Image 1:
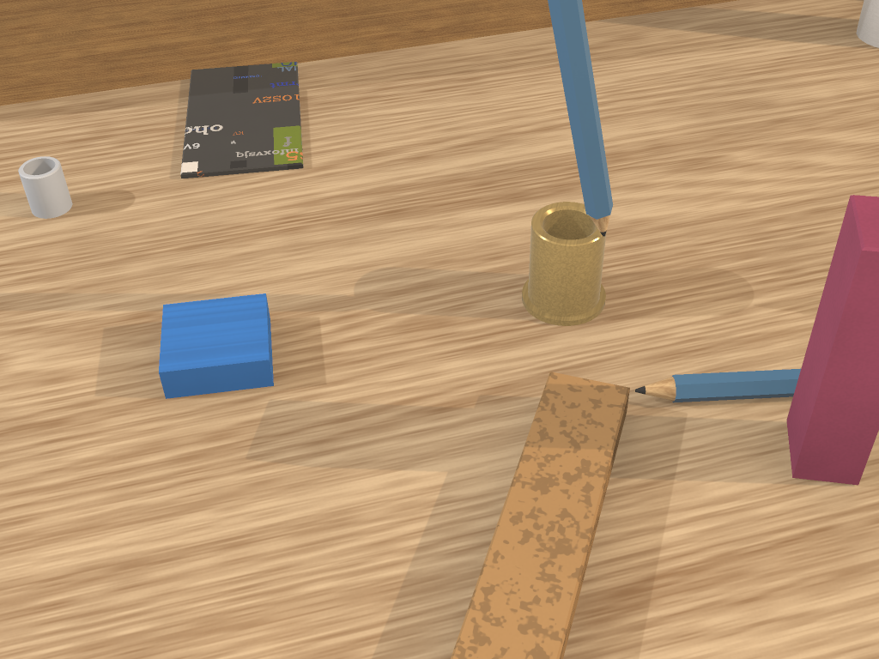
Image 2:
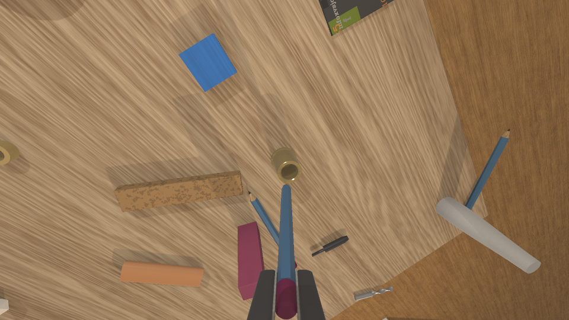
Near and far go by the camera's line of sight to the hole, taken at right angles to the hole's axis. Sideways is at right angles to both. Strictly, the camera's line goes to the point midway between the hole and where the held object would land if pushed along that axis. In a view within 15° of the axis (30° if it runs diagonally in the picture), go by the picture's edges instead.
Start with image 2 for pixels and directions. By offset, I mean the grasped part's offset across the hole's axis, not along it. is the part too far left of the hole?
yes
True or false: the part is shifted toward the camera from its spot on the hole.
False
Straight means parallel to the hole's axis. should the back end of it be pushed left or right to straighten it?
right
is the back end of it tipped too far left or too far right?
left
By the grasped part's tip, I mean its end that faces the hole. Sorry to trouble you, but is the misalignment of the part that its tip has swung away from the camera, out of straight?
Yes
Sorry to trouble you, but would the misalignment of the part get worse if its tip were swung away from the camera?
Yes
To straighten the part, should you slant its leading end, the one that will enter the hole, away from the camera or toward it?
toward
